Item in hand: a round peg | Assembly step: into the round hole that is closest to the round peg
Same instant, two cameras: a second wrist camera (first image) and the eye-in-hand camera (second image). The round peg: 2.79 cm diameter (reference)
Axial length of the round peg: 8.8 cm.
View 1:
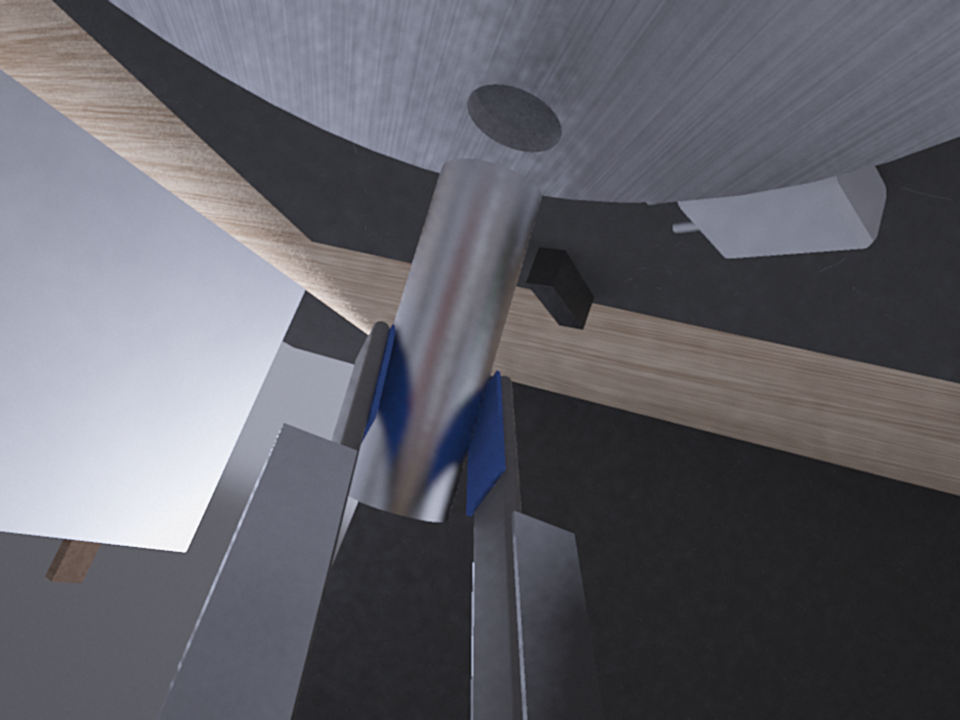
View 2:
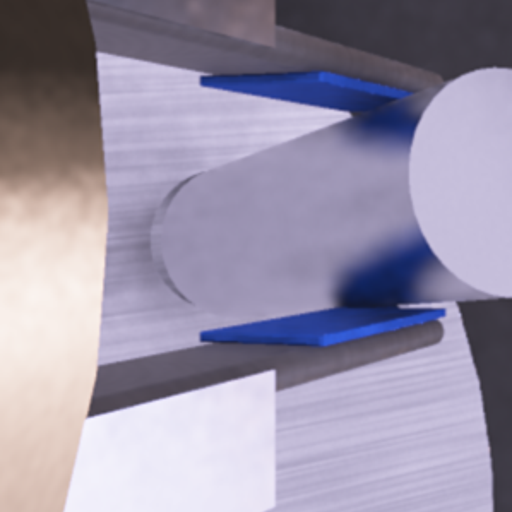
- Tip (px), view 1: (491, 184)
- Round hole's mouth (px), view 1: (514, 120)
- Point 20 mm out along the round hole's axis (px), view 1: (489, 181)
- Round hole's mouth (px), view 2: (223, 239)
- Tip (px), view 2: (237, 241)
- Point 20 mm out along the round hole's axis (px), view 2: (252, 242)
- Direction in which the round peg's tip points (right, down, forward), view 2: [-0.59, 0.10, 0.80]
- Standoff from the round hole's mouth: 22.4 mm
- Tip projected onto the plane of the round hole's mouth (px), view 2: (206, 238)
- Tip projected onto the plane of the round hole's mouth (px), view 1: (519, 115)
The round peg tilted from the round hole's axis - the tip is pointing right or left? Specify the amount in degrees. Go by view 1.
Left, 5.0°
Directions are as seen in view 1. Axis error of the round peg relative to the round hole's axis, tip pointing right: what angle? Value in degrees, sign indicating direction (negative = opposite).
-5.0
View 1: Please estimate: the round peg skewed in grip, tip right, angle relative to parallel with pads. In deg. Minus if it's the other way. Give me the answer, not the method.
-6.0
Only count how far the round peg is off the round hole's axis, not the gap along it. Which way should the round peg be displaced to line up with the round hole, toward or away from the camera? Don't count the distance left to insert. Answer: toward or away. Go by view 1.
away
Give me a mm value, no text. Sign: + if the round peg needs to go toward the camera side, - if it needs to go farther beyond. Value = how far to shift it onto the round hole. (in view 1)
-3.3
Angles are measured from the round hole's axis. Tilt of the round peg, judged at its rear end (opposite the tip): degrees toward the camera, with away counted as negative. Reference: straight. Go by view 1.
-6.6°
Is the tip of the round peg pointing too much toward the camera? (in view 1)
Yes
